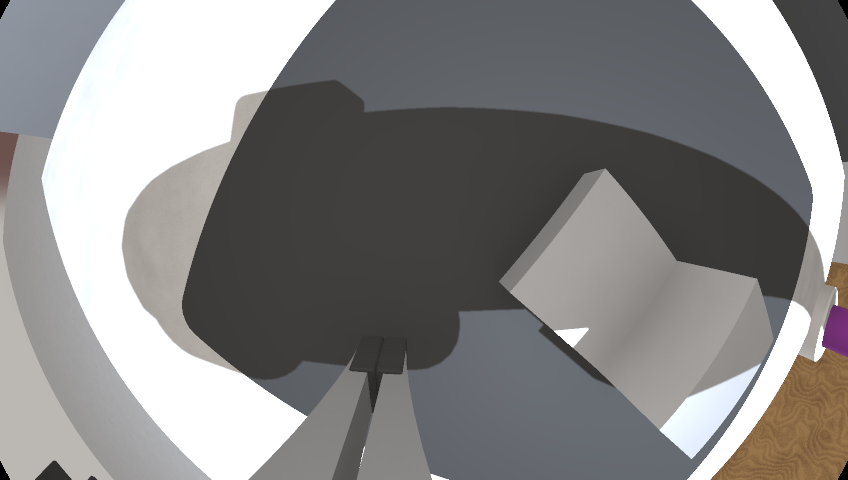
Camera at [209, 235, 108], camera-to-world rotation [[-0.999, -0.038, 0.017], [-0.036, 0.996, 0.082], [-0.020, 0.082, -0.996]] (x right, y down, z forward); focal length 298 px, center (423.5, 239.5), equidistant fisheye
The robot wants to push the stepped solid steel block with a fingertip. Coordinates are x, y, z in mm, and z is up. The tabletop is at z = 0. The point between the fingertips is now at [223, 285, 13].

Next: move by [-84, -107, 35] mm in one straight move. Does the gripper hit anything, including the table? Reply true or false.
false
